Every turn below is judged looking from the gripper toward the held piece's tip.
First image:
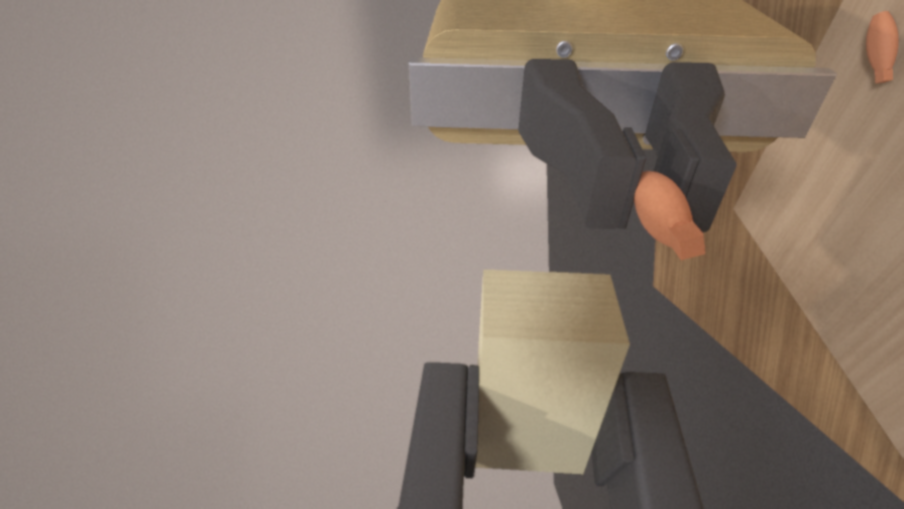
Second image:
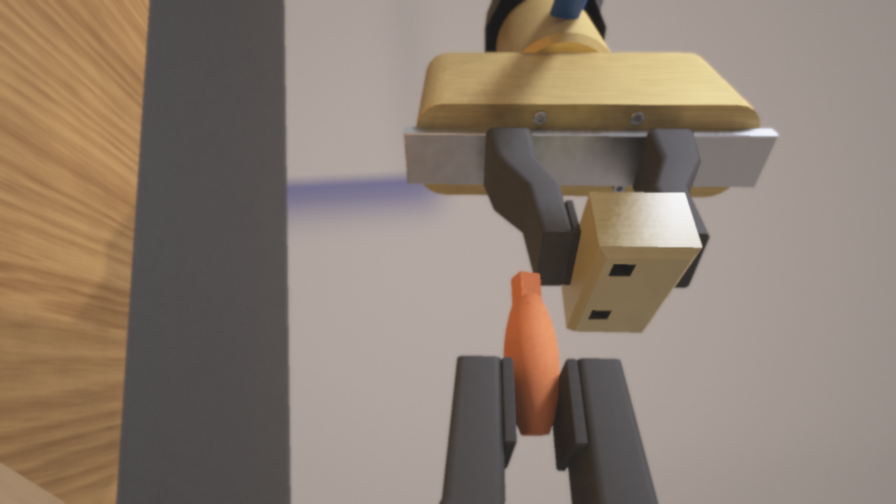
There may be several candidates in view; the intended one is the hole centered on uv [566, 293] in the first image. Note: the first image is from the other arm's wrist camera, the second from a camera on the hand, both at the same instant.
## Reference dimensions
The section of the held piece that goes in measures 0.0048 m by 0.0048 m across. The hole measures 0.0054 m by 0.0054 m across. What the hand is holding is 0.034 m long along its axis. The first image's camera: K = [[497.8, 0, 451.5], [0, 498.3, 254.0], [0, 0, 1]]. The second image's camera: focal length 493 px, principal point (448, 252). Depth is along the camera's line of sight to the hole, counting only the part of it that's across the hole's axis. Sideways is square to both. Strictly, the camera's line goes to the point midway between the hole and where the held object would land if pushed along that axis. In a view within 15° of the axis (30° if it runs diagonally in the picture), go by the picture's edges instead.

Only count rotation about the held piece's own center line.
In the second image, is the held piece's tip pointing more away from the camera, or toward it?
away
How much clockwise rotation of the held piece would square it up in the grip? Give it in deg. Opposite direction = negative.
-20
